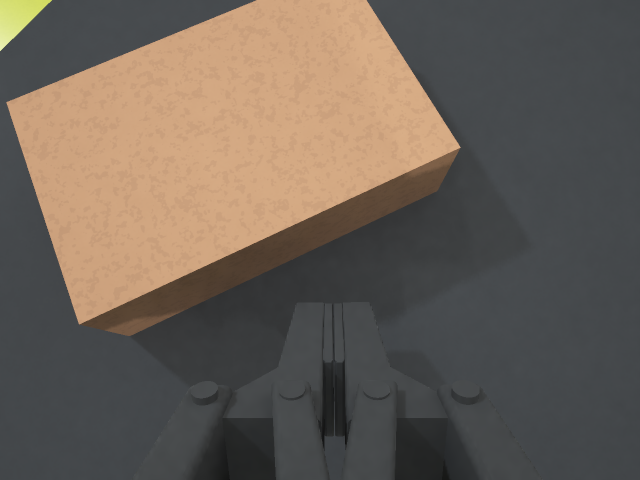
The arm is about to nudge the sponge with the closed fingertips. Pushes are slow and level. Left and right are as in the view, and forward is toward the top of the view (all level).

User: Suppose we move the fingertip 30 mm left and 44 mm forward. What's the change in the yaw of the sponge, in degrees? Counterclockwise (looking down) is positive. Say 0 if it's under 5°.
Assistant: -22

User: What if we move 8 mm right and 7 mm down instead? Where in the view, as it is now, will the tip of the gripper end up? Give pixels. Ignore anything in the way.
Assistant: [362, 339]

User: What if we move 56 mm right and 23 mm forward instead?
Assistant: [547, 248]
